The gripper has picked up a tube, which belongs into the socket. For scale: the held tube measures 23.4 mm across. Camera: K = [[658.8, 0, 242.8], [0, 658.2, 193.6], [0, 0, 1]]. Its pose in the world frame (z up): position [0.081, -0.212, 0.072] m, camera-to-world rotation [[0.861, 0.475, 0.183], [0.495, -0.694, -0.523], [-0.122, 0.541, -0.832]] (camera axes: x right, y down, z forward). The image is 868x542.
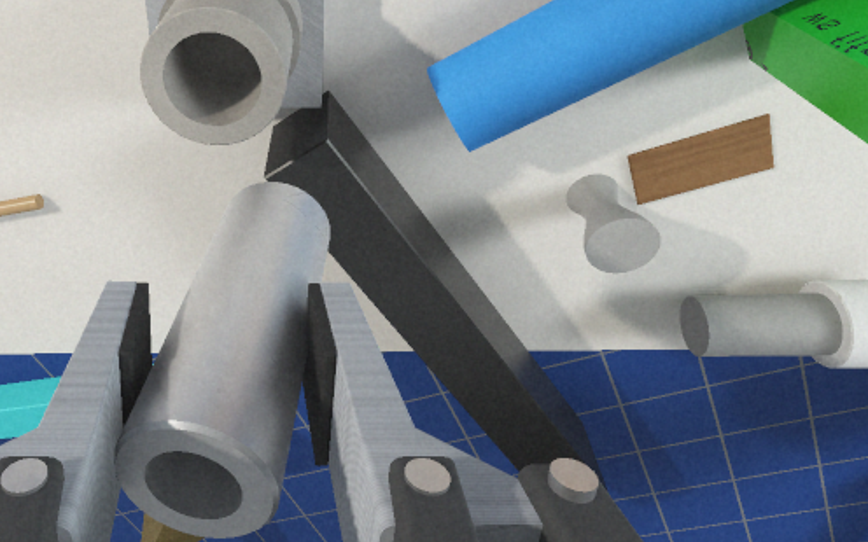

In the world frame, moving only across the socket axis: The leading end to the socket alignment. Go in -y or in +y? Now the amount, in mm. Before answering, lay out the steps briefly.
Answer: Move right ≈ -22.1 mm, along [0.95, 0.30, 0.00]
Move away from the camera ≈ -17.4 mm, along [0.30, -0.95, 0.00]
y: -22.1 × 0.3 + -17.4 × -0.95 = 9.9 mm
=> +y, 9.9 mm
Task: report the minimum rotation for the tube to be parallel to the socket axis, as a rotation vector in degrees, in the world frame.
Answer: [-1, 6, 0]
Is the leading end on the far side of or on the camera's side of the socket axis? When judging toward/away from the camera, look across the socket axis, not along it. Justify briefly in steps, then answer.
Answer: Leading end at x=276, y=229, socket at x=212, y=80
Gap along the axis ≈ 27.5 mm
Pushed straight in, it lands at x=284, y=165
Its miss has a component of 63.6 px away from the camera
Scale that way ≈ 3.67 px/mm
Offset = 63.6 / 3.67 = 17.3 mm
=> far side
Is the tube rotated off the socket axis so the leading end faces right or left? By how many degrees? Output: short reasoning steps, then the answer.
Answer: Leading end at x=276, y=229
50 mm back along its center line: x=218, y=406
If it were straight, that would be at x=249, y=421
The difference has a component of 34.0 px left
At about 6.57 px/mm, that's 34.0 / 6.57 = 5.2 mm
Its rear end leans asin(5.2 / 50) = 6° that way, so its leading end points right
=> right, 6°
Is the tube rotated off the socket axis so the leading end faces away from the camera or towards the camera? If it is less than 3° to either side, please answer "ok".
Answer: ok
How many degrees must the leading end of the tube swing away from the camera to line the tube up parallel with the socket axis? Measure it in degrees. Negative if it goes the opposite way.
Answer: -1
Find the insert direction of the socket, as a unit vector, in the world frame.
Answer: [0.00, 0.00, -1.00]
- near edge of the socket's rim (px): x=221, y=33
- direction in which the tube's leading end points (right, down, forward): [0.22, -0.49, 0.84]
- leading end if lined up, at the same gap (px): x=189, y=135
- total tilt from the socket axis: 6°
